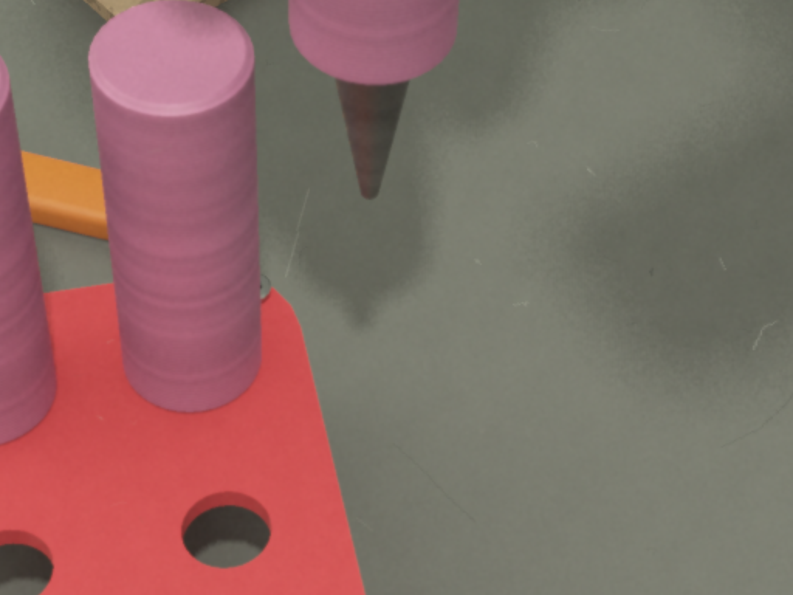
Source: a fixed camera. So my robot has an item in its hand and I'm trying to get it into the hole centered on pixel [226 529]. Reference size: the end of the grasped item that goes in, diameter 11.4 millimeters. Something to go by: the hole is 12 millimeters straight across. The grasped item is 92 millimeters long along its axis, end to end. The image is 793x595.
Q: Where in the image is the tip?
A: [369, 192]

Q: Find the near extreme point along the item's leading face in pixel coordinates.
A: [369, 199]

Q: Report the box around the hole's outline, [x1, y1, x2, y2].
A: [180, 491, 271, 568]

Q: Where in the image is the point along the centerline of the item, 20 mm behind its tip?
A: [372, 85]

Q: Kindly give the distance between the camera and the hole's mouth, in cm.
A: 28.4 cm

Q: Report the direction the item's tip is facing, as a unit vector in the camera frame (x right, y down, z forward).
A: [-0.10, 0.63, 0.77]

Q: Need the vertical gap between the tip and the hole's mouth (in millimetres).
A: 40.6

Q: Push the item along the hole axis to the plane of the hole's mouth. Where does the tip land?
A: [362, 377]

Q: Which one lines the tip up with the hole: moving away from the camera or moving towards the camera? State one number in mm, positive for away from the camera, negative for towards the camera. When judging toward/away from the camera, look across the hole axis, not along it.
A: -24.6

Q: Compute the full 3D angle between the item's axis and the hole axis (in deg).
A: 1
